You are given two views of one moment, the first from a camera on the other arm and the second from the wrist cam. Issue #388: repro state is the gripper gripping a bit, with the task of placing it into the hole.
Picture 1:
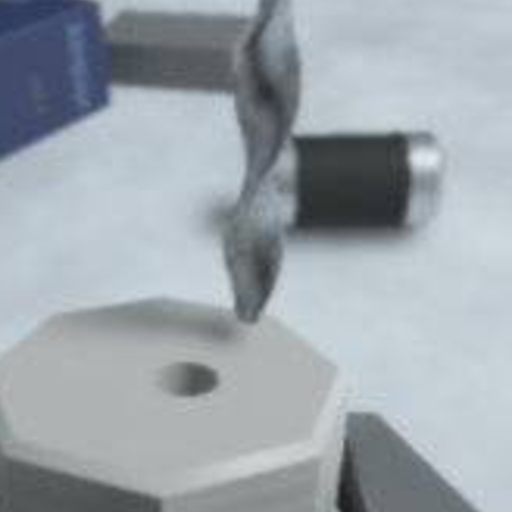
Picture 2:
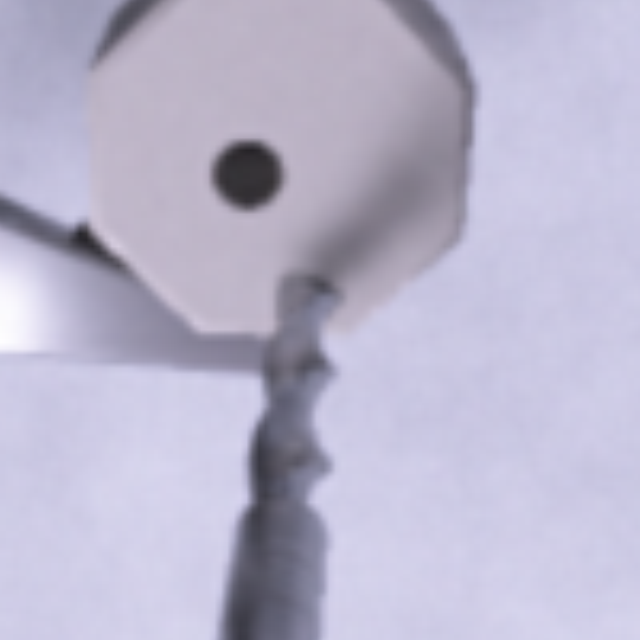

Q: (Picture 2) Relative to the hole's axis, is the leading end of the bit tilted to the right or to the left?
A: right
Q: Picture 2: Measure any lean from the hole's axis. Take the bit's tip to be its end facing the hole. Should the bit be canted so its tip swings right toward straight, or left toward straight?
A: Left
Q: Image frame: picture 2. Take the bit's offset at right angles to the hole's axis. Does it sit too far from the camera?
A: Yes.
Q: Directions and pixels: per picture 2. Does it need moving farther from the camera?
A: No.
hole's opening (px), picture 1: x=185, y=378
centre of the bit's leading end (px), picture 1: x=247, y=310
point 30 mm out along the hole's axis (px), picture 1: x=190, y=10
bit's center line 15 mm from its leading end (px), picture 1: x=261, y=156
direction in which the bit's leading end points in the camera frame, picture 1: [-0.03, 0.89, 0.45]
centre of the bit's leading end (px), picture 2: x=311, y=290
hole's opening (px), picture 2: x=247, y=175
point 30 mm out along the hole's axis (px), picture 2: x=240, y=318
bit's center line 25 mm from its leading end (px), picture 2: x=294, y=427
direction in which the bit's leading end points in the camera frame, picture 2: [0.08, -0.46, 0.88]
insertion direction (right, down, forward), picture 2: [0.01, -0.46, 0.89]
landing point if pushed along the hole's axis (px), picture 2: x=310, y=278
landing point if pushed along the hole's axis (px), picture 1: x=246, y=335
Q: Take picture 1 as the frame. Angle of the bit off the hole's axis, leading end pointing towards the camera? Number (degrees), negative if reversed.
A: -3.2
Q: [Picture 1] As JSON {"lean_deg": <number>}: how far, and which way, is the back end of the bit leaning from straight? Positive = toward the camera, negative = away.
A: {"lean_deg": 3.2}
